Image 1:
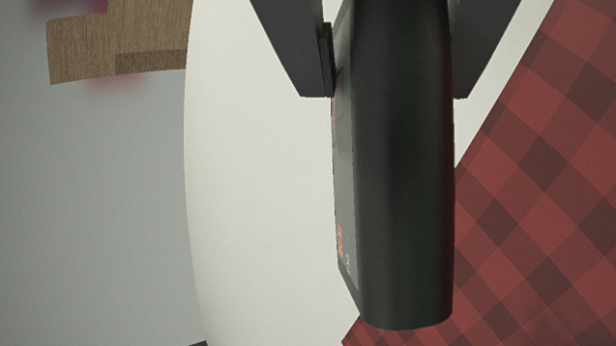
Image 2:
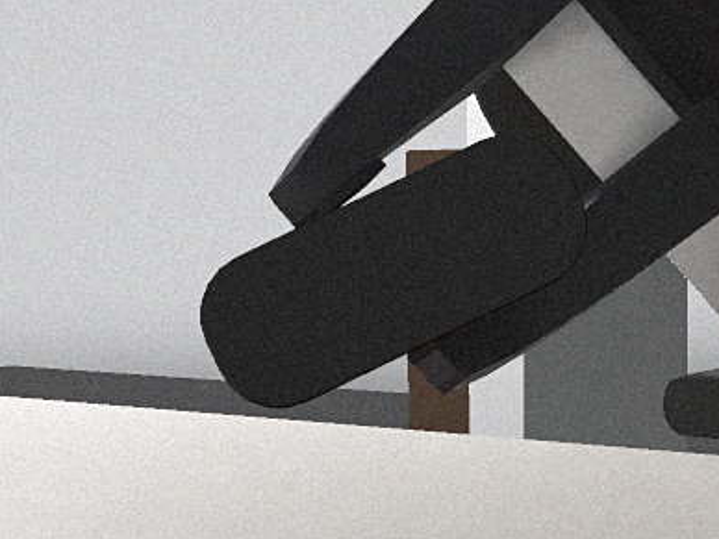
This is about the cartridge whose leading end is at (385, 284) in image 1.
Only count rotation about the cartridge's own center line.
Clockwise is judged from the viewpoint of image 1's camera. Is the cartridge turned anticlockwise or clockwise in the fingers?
anticlockwise

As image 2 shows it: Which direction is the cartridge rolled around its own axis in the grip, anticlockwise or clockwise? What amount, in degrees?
clockwise, 16°

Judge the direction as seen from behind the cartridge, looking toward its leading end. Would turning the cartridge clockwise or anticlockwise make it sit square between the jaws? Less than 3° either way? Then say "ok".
clockwise
